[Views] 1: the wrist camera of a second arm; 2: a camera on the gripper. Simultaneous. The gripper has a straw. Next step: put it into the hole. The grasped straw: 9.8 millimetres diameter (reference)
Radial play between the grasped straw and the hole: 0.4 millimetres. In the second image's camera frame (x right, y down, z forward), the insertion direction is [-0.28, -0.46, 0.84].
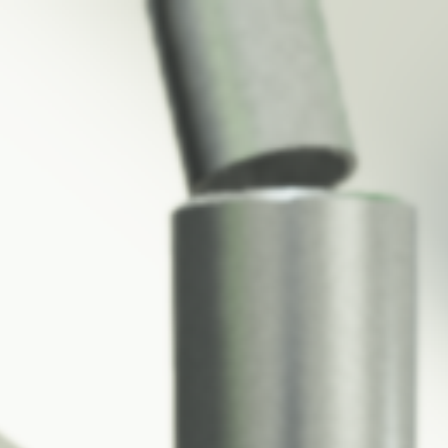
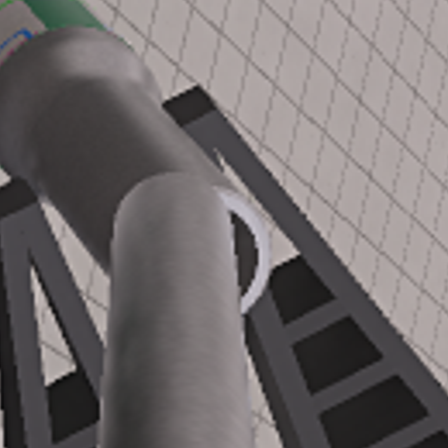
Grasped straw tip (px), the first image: [273, 182]
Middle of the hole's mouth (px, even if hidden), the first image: [292, 204]
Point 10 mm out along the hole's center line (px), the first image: [290, 13]
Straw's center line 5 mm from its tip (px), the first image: [253, 98]
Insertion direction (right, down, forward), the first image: [0.01, 0.99, 0.12]
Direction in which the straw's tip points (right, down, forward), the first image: [0.22, 0.97, -0.13]
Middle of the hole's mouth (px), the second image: [198, 264]
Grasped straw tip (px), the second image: [172, 231]
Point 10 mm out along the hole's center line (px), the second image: [235, 307]
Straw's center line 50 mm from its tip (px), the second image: [175, 402]
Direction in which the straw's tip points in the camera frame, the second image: [0.00, -0.36, 0.93]
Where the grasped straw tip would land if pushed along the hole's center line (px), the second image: [167, 224]
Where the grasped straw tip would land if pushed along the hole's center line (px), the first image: [273, 213]
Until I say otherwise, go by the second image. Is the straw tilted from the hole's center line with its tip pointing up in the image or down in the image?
Down
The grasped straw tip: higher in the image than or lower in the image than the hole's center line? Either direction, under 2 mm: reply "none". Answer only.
Higher
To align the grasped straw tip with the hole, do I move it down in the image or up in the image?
Down
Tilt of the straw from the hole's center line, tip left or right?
Right
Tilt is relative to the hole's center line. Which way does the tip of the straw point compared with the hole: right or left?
Right
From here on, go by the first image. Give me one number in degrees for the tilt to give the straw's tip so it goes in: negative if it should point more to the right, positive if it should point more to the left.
+12°
